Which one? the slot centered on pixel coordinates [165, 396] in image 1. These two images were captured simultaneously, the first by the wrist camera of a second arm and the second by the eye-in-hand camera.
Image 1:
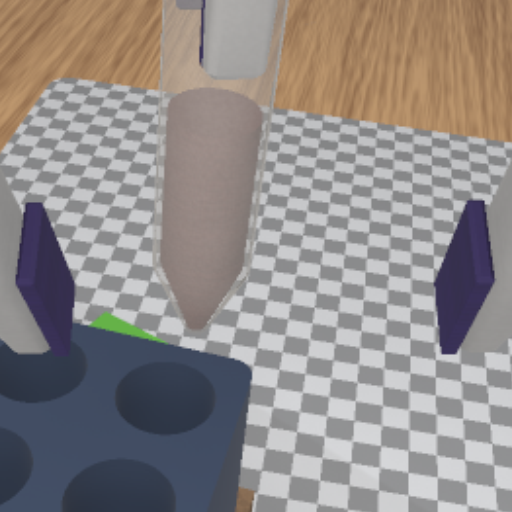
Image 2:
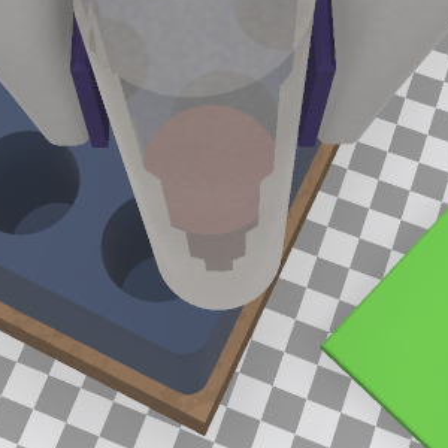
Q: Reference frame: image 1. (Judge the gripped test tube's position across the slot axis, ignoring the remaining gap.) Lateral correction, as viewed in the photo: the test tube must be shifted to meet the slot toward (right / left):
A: Left

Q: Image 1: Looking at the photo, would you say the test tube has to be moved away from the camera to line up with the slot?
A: No

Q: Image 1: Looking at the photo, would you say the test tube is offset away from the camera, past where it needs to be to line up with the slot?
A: Yes

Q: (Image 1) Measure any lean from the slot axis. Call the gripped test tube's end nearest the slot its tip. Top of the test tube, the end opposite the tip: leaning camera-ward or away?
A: Camera-ward
